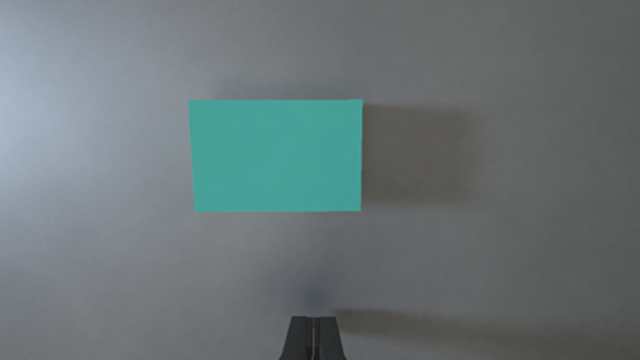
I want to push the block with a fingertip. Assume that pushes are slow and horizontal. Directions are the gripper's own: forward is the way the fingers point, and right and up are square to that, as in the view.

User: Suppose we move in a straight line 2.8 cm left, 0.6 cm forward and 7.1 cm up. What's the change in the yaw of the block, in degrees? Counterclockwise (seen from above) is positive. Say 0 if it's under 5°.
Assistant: -19

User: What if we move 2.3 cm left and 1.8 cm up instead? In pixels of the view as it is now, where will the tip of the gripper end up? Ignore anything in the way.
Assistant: (259, 288)
